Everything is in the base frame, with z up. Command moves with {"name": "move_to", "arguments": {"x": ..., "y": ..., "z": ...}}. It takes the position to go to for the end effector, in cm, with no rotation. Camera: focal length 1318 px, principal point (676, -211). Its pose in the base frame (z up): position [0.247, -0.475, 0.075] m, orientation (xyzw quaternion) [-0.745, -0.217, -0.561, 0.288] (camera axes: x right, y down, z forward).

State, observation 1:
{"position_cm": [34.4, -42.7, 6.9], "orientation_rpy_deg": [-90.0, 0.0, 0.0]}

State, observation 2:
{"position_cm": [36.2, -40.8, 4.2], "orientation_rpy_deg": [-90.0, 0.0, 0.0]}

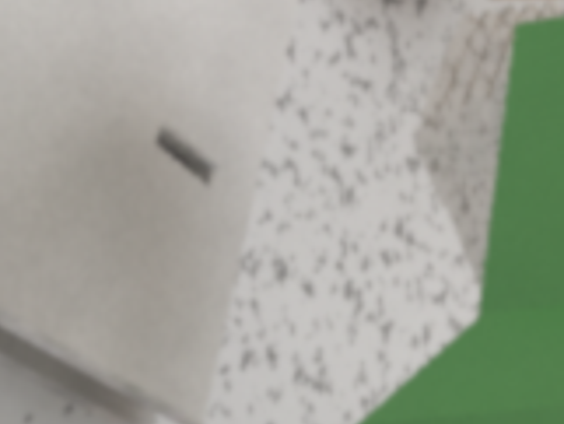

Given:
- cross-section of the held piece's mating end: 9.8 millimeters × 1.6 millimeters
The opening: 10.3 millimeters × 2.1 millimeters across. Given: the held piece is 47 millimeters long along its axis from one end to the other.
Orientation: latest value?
[-90.0, 0.0, 0.0]
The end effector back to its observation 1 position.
{"name": "move_to", "arguments": {"x": 34.4, "y": -42.7, "z": 6.9}}
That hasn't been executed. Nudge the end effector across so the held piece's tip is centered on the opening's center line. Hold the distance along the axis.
{"name": "move_to", "arguments": {"x": 35.7, "y": -40.6, "z": 4.2}}
